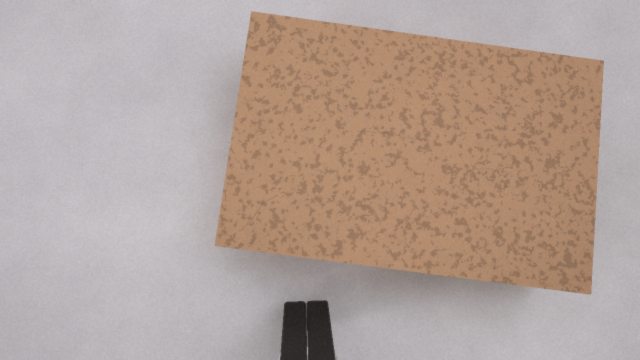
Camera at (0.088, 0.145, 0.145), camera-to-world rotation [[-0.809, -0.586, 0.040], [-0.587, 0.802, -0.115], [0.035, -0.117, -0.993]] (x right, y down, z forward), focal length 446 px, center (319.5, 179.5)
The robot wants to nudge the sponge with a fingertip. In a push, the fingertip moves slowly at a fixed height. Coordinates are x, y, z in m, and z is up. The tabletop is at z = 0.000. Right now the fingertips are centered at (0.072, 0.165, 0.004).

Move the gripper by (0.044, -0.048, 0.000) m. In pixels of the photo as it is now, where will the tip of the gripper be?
(284, 110)

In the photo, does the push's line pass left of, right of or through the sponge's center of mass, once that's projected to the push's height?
Left of it

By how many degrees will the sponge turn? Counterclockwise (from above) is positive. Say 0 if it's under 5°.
-39
